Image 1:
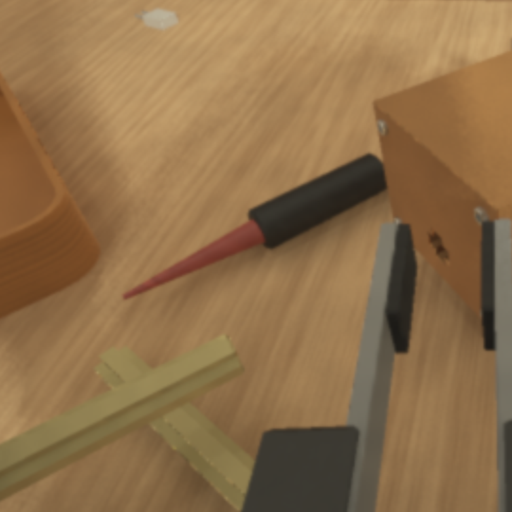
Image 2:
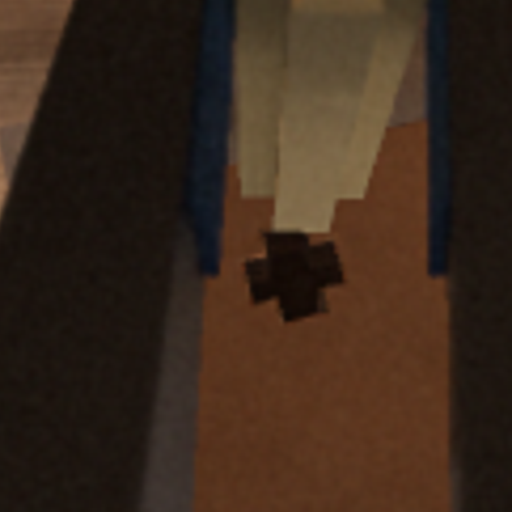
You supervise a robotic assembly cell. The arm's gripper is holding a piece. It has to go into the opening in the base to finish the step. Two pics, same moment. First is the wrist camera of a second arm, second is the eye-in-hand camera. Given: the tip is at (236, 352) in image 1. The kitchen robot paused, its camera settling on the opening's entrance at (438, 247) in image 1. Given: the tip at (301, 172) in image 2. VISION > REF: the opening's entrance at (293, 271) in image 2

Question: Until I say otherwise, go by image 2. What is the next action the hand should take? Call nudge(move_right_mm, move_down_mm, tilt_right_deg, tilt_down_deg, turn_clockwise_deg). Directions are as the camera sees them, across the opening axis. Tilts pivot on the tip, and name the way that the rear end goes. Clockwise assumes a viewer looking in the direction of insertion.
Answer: nudge(0.0, 0.0, -1, 0, -14)
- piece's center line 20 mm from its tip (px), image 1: (146, 398)
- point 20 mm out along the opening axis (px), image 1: (374, 280)
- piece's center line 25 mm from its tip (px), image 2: (311, 106)
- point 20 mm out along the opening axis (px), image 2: (296, 242)
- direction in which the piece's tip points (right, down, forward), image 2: [-0.07, 0.27, 0.96]
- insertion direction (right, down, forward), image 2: [-0.06, 0.27, 0.96]
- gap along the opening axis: 57 mm
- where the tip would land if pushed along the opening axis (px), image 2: (294, 271)
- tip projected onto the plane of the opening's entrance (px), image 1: (438, 247)
